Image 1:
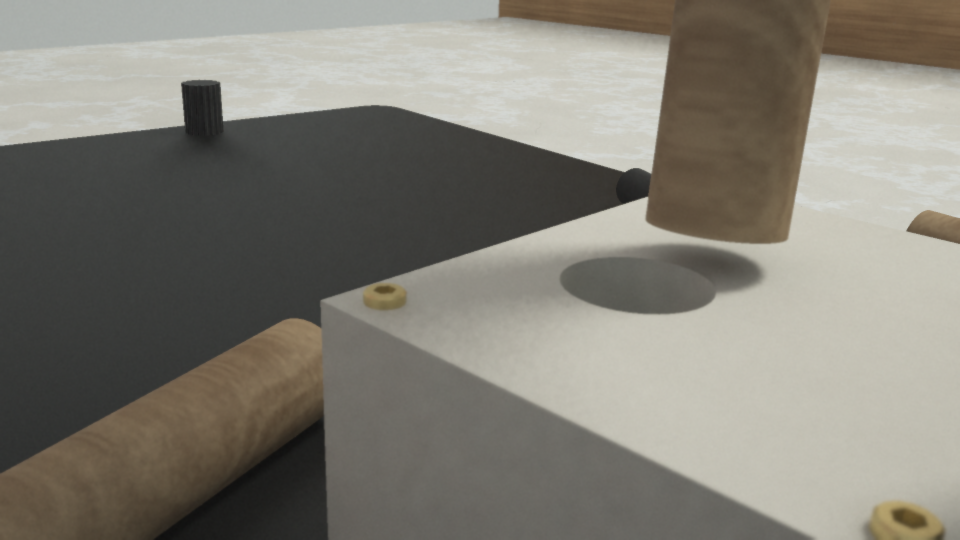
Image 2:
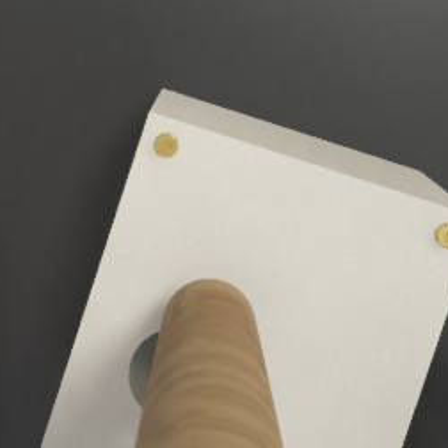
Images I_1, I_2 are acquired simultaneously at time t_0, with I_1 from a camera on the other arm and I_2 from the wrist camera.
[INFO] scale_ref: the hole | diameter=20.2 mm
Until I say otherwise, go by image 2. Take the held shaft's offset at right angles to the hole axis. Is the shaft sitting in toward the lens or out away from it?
in
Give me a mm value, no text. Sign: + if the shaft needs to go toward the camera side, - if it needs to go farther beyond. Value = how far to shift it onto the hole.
-13.0
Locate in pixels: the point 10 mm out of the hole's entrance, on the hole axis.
(174, 400)
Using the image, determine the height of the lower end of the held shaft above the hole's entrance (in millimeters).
5.3 mm
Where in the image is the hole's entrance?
(176, 375)
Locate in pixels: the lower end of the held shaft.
(208, 326)
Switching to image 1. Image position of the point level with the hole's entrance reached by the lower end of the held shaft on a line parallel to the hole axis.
(710, 263)
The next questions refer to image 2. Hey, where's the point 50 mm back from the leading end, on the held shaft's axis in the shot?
(208, 432)
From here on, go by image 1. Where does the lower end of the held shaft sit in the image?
(715, 227)
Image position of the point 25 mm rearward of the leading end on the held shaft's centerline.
(744, 41)
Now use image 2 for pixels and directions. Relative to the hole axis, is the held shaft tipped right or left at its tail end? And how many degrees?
0 deg
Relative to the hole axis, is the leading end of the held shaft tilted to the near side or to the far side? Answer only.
Far side
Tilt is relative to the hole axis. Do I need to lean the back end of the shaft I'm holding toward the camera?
No.
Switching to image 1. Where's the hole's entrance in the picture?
(636, 283)
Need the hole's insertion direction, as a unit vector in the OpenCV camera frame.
[-0.03, 0.93, 0.36]
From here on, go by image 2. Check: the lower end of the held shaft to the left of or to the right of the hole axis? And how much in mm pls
Right, 6.2 mm
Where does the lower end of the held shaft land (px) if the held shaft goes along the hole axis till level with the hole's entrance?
(208, 316)
